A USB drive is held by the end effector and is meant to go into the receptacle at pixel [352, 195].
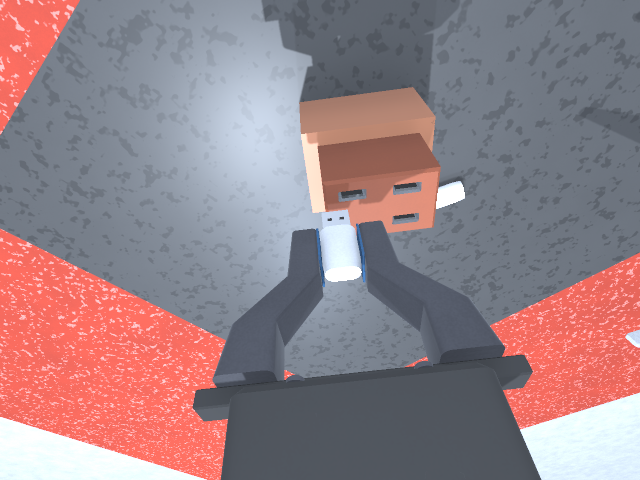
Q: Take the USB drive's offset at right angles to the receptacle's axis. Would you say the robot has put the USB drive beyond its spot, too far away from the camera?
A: Yes
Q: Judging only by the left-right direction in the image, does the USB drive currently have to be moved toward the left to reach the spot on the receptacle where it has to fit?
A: No
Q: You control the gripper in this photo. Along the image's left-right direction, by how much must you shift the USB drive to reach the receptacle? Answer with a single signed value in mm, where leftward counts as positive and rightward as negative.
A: -9.4 mm
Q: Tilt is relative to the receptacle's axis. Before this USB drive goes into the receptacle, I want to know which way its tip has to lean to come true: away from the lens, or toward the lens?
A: Away from the lens
